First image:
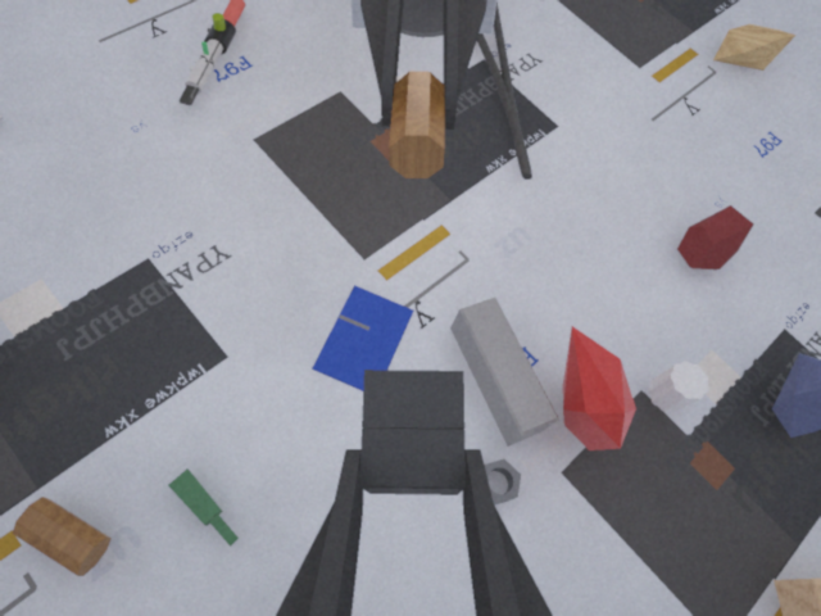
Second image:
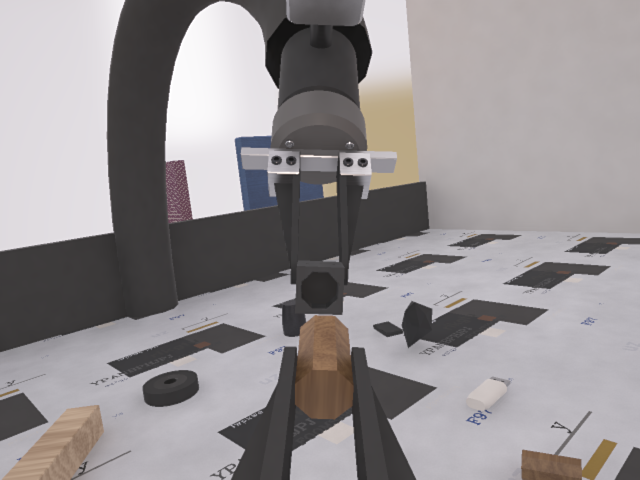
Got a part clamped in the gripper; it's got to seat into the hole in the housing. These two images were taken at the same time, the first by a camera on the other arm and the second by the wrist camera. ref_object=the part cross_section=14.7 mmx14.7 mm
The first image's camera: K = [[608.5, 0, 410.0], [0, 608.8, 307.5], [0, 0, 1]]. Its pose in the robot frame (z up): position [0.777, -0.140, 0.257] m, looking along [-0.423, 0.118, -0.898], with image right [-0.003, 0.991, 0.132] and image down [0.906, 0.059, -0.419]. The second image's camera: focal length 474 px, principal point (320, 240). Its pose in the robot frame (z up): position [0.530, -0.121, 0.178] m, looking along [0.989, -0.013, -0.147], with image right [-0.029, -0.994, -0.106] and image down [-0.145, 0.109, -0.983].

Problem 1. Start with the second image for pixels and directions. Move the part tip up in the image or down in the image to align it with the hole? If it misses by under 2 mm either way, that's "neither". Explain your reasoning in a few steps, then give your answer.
Tip at (324, 336), hole at (319, 290)
Gap along the axis ≈ 62.4 mm
Pushed straight in, it lands at (320, 299)
Its miss has a component of 8.5 px down in the image
Scale that way ≈ 2.25 px/mm
Offset = 8.5 / 2.25 = 3.8 mm
Answer: Up
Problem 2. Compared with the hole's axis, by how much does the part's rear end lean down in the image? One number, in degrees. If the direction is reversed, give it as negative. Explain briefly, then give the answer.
Tip at (324, 336)
20 mm back along its center line: (323, 375)
If it were straight, that would be at (326, 356)
The difference has a component of 19.5 px down in the image
At about 3.65 px/mm, that's 19.5 / 3.65 = 5.3 mm
Its rear end leans asin(5.3 / 20) = 15° that way, so its tip points up in the image
Answer: 15
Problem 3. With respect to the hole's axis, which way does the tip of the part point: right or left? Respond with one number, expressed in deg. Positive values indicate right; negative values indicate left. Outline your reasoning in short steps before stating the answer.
Tip at (324, 336)
20 mm back along its center line: (323, 375)
If it were straight, that would be at (326, 356)
The difference has a component of 2.1 px left
At about 3.72 px/mm, that's 2.1 / 3.72 = 0.6 mm
Its rear end leans asin(0.6 / 20) = 2° that way, so its tip points right
Answer: 2
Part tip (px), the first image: (416, 157)
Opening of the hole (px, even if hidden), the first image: (414, 381)
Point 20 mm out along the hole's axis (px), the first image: (415, 299)
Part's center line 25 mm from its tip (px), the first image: (419, 100)
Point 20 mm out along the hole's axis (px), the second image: (320, 299)
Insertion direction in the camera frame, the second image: [-0.02, -0.06, 1.00]
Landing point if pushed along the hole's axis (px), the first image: (413, 385)
